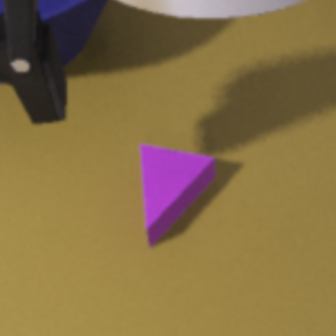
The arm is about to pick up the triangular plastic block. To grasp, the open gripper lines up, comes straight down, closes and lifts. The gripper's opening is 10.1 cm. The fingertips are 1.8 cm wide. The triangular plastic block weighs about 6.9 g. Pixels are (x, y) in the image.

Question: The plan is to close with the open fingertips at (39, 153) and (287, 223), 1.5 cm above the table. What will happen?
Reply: A finger catches its edge, and pushes it aside.
